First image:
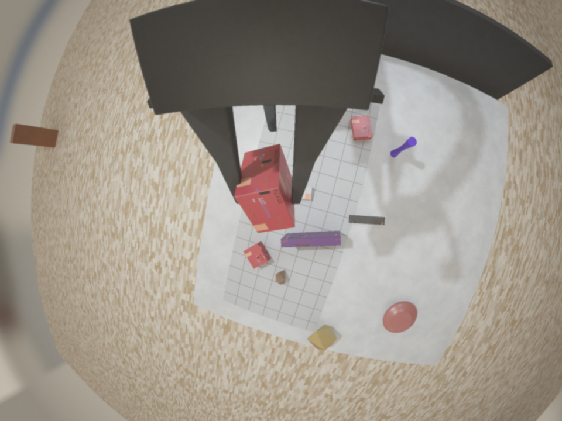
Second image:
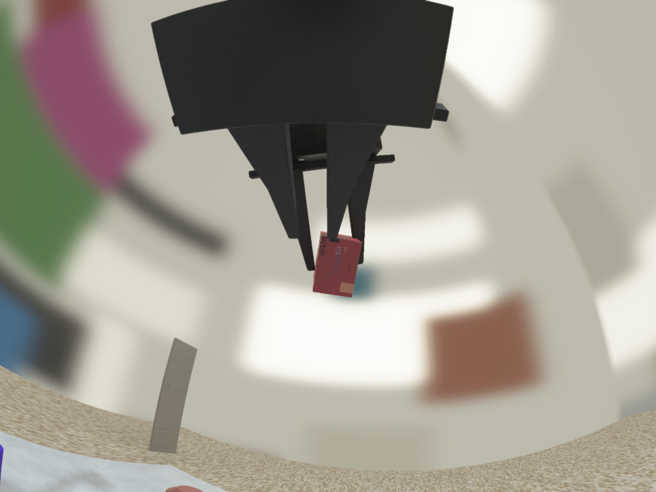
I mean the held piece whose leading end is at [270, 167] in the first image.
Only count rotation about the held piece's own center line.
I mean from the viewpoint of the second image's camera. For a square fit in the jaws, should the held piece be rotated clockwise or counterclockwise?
counterclockwise
